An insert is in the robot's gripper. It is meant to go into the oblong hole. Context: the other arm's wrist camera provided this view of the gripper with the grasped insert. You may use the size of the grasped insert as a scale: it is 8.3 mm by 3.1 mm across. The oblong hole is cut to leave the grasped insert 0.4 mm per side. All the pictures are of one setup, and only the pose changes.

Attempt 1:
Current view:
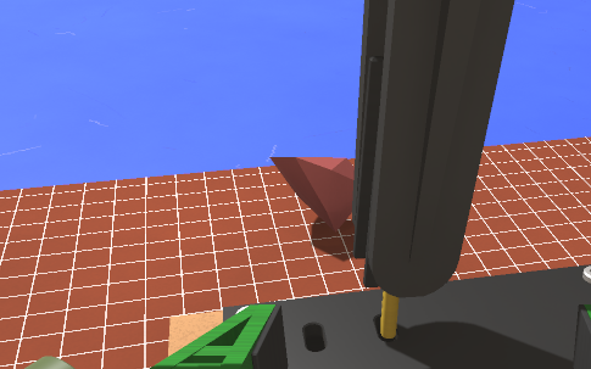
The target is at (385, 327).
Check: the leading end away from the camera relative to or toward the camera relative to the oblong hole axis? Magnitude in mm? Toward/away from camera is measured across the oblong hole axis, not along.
toward, 2 mm

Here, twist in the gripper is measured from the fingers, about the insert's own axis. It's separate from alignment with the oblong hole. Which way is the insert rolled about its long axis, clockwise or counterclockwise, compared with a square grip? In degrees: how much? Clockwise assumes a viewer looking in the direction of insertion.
clockwise, 13 degrees

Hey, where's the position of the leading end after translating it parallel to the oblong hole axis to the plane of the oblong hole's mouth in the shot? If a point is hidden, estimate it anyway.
(388, 332)

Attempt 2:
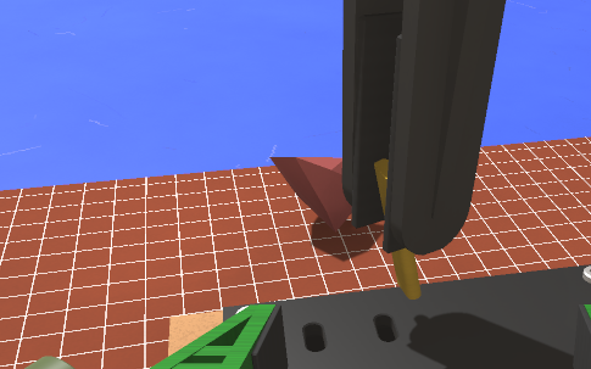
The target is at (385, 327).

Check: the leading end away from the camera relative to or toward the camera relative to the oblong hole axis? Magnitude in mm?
away, 4 mm

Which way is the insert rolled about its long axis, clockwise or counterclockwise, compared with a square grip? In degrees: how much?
clockwise, 14 degrees

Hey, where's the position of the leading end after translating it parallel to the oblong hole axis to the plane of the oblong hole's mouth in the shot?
(408, 316)

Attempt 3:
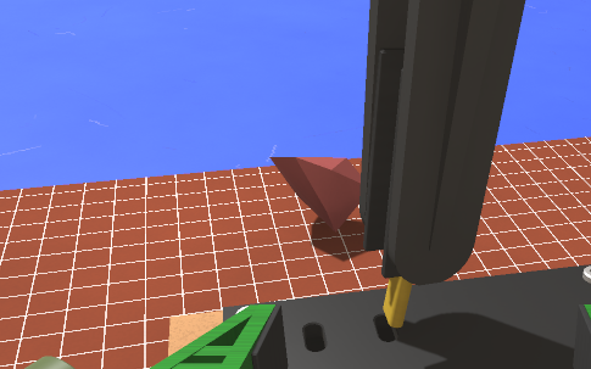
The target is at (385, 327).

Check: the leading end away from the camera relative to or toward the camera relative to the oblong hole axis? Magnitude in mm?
0 mm

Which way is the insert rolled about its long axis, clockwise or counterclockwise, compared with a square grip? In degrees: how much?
clockwise, 9 degrees

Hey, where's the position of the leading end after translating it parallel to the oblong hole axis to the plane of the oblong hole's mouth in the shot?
(392, 326)

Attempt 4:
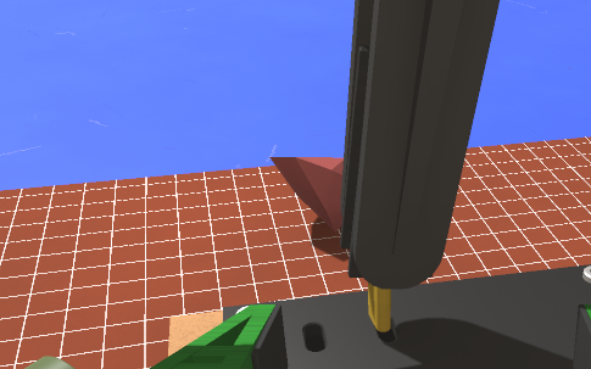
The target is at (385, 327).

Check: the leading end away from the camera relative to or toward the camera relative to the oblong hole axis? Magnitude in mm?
toward, 1 mm

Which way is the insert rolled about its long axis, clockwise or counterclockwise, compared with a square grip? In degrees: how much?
counterclockwise, 7 degrees

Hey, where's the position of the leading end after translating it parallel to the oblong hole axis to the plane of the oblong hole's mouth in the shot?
(379, 329)

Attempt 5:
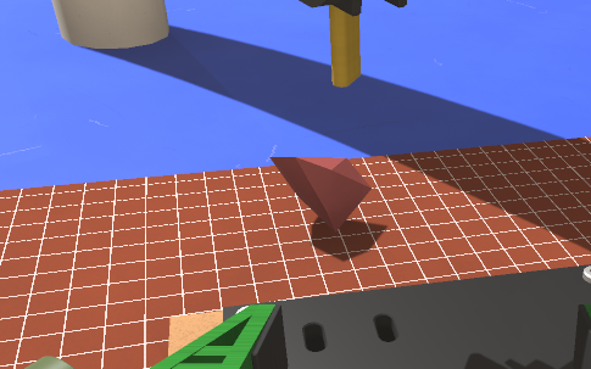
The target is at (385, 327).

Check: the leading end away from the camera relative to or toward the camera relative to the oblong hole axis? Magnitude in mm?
away, 9 mm

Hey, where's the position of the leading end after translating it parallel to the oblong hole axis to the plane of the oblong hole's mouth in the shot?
(354, 301)
